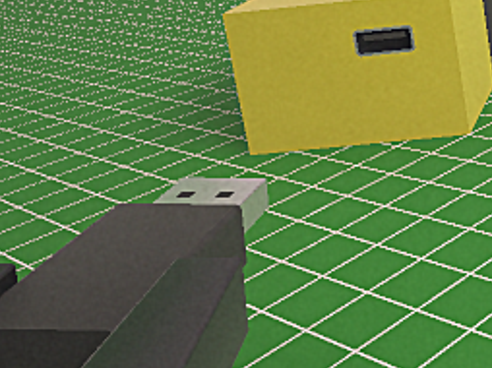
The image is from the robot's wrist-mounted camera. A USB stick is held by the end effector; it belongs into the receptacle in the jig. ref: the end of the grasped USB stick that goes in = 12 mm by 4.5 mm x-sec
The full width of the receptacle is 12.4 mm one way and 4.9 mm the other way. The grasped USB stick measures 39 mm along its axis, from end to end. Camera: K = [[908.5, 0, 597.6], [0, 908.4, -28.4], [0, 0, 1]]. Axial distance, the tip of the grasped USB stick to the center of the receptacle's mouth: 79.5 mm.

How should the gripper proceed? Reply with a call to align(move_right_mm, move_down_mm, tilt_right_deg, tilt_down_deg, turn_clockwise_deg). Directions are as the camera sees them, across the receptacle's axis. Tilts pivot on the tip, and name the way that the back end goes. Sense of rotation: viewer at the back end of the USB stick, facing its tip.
align(0.1, 0.0, 0, 0, -6)
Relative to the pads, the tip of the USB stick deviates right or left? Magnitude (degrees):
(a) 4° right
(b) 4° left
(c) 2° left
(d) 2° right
a
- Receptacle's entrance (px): (384, 40)
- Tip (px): (226, 192)
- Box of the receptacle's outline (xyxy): [355, 27, 412, 54]
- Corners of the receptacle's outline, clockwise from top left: (355, 33), (409, 27), (412, 48), (358, 54)
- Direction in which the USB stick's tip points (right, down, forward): [0.05, -0.19, 0.98]
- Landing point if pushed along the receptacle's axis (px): (383, 40)
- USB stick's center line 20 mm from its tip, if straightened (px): (150, 264)
